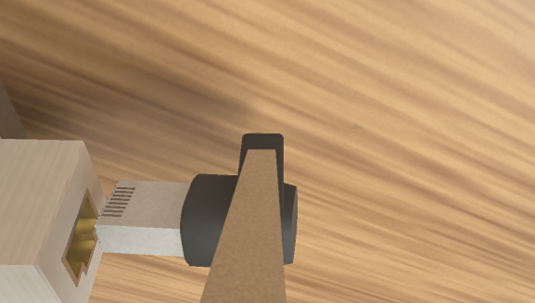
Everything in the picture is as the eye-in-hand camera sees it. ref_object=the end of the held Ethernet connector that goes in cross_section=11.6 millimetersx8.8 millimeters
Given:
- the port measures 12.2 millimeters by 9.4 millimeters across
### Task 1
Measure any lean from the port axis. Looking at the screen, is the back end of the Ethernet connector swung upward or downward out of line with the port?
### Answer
downward
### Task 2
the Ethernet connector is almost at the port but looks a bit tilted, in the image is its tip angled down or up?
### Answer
its tip is angled up.
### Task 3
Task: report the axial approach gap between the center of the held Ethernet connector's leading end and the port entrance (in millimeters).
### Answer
3.6 mm
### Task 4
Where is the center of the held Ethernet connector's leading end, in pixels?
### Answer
(110, 214)
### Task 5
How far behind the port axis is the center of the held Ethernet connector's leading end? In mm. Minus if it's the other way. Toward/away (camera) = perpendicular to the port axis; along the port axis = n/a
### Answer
2.7
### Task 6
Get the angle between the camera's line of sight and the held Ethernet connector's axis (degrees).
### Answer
67 degrees
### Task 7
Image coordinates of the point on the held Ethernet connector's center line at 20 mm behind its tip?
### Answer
(219, 220)
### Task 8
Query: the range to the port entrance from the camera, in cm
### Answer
10.4 cm
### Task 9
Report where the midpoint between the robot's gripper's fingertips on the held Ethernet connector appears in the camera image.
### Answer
(264, 195)
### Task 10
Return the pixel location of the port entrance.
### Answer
(82, 236)
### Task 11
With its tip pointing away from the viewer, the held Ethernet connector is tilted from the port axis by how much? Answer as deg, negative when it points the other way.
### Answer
4
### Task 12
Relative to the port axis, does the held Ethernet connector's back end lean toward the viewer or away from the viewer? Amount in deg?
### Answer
toward, 4 degrees
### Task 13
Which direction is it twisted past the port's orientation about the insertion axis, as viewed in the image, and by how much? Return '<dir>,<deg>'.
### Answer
clockwise,12
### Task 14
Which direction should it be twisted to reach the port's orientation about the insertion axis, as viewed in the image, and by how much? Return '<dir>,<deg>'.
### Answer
counterclockwise,12
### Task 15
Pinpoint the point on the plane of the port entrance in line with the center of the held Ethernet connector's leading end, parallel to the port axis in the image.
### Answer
(90, 214)
